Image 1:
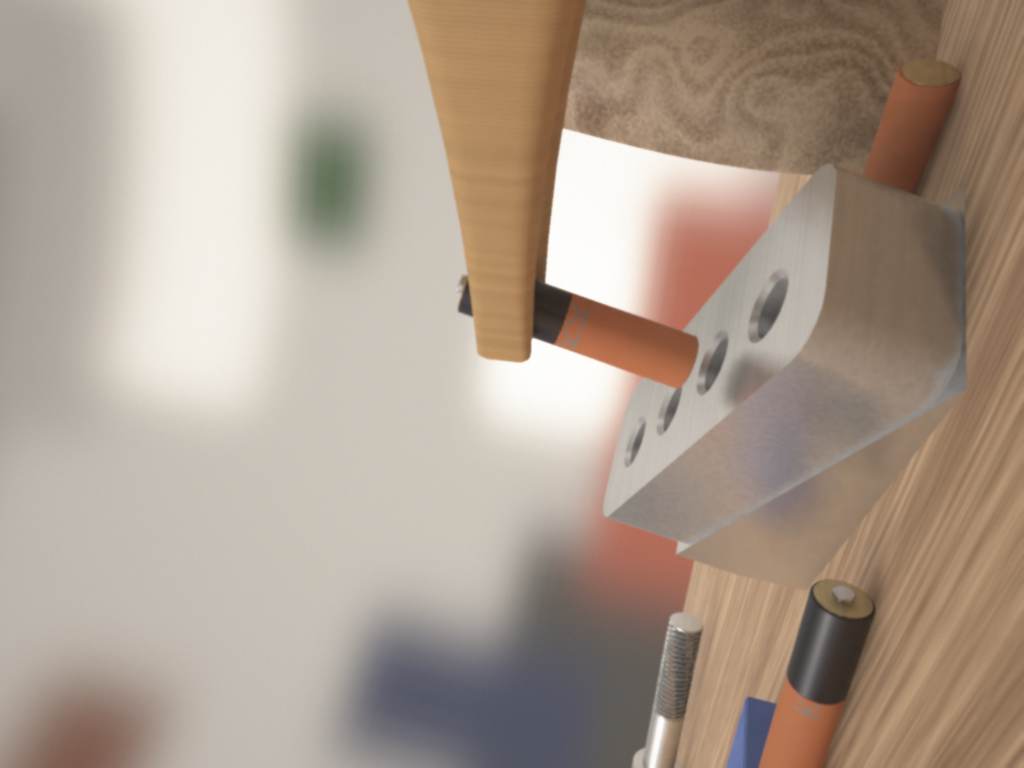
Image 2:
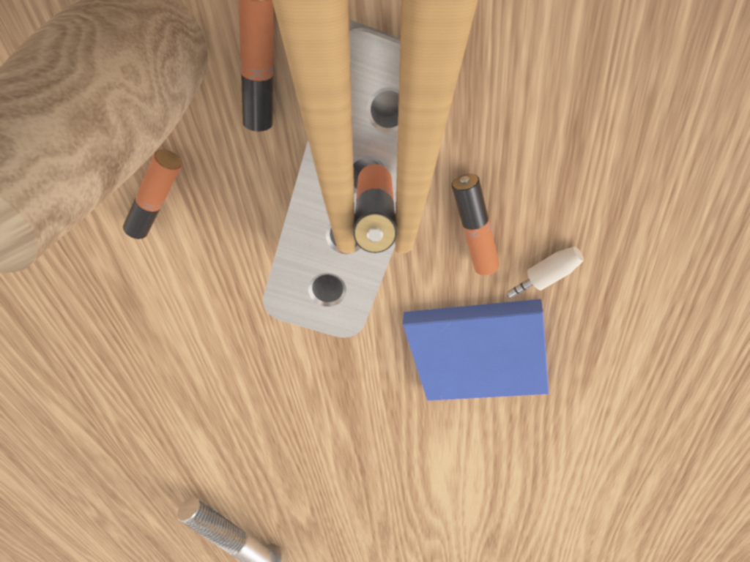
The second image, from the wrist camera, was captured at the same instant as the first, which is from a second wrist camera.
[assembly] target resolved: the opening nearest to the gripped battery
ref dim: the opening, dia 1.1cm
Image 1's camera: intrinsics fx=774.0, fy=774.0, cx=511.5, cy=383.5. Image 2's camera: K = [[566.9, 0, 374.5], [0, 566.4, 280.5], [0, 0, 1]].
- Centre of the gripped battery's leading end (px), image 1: x=687, y=363
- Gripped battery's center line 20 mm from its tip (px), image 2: x=375, y=201
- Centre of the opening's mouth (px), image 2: x=366, y=176
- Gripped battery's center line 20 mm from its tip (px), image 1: x=587, y=327
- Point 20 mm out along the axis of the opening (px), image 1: x=613, y=327
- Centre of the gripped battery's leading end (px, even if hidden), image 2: x=375, y=180
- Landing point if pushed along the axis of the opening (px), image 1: x=712, y=371
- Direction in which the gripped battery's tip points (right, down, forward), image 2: [0.00, -0.45, 0.90]
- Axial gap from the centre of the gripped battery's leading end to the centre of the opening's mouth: 5 mm
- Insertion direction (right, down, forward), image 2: [0.00, -0.45, 0.90]
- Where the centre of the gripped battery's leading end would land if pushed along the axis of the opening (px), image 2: x=375, y=176
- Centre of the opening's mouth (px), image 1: x=712, y=362
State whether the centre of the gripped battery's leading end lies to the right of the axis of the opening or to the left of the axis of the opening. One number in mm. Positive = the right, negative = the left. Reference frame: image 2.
3
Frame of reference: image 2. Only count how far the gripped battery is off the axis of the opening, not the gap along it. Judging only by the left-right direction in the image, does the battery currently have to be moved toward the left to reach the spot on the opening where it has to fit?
Yes
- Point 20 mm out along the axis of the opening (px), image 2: x=365, y=196
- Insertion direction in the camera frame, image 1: [0.94, 0.33, 0.06]
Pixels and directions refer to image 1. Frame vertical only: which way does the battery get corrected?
Toward the top
